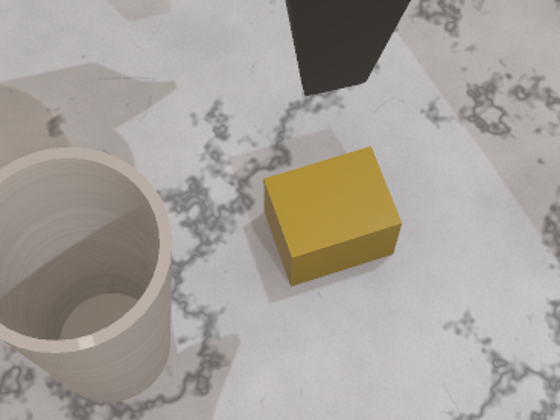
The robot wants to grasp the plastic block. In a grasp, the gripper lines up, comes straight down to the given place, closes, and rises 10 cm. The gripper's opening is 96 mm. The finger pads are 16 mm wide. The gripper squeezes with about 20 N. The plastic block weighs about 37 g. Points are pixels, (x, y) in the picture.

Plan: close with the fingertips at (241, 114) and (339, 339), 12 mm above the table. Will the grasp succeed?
Yes.
